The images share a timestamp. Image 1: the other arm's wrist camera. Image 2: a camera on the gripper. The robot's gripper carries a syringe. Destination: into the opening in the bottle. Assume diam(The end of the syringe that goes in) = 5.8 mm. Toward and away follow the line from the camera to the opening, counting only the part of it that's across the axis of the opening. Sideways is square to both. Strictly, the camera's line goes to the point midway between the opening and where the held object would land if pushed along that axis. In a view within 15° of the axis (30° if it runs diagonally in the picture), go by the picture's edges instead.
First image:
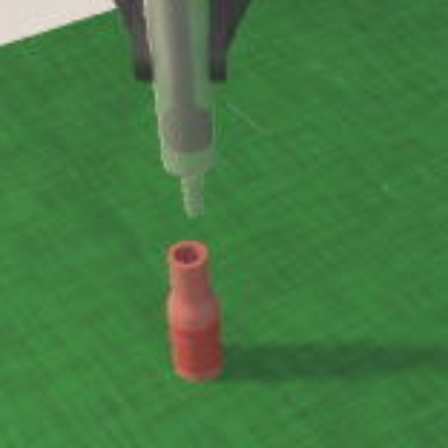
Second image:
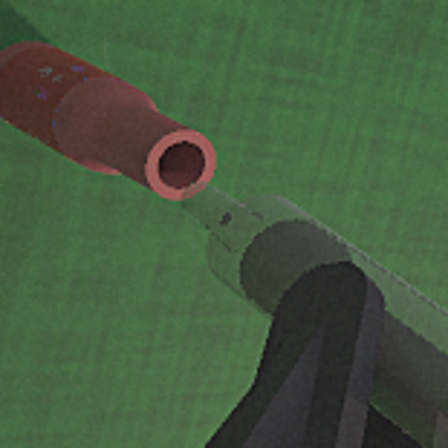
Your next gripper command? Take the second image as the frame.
Tilt the syringe's rear end 5 deg up in the image, pivoting on its leading end. Shift the syringe 2.8 mm up in the image and 3.4 mm away from the camera. Then slide it straight in.
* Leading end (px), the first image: (195, 212)
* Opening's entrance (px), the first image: (187, 254)
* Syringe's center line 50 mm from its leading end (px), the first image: (177, 32)
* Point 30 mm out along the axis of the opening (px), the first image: (178, 164)
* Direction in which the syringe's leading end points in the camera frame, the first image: [-0.02, 0.72, 0.70]
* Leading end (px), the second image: (197, 197)
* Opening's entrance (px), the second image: (181, 165)
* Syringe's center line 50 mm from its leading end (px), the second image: (419, 365)
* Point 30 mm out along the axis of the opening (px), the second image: (308, 233)
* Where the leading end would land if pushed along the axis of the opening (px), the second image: (151, 171)
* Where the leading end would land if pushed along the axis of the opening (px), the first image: (198, 245)
